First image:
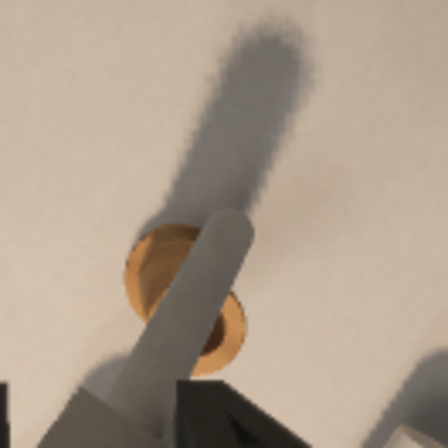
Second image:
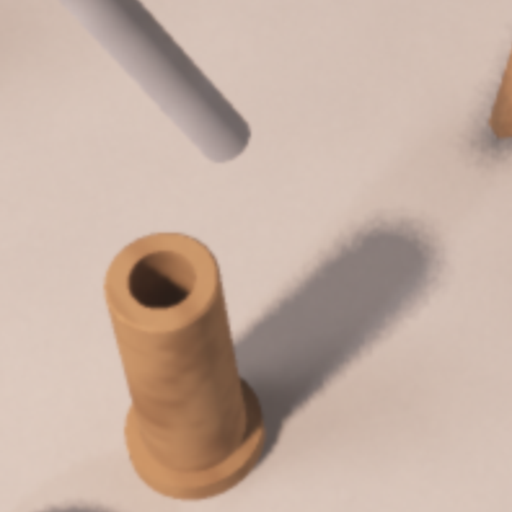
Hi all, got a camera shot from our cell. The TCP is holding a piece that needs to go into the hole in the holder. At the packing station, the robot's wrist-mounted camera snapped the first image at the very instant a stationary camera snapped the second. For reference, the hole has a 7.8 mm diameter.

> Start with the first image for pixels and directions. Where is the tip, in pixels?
[229, 232]

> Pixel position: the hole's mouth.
[197, 328]

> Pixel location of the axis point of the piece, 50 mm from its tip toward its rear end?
[131, 420]

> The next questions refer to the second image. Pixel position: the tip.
[225, 138]

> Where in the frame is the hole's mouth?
[161, 279]

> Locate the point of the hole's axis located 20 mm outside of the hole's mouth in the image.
[141, 185]

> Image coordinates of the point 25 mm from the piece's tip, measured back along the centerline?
[128, 32]

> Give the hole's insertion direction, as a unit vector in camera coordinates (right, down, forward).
[-0.04, 0.61, 0.79]

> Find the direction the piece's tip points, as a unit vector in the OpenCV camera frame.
[0.28, 0.51, 0.81]

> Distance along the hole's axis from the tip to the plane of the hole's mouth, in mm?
10.5 mm

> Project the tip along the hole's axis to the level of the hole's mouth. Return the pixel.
[233, 188]

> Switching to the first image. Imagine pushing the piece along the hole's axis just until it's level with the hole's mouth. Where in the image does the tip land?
[220, 221]

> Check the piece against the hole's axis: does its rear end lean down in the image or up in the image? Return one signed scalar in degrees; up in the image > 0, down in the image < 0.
-11

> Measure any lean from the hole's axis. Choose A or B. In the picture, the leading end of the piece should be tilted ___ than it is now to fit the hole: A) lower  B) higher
A

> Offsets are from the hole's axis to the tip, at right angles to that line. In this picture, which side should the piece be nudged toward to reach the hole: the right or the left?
It should be nudged toward the left.

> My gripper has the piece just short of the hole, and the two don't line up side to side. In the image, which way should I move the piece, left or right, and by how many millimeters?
Left, 2.7 mm

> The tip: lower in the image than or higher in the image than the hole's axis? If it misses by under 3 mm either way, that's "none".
Higher

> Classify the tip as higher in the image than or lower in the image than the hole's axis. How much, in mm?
Higher, 14.1 mm

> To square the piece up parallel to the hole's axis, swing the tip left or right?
Left

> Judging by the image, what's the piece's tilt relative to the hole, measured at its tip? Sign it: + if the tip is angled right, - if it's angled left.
16°

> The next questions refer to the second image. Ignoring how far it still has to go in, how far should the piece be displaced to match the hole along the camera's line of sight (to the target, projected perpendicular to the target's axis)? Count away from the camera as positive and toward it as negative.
-10.3 mm

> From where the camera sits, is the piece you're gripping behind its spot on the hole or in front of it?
Behind
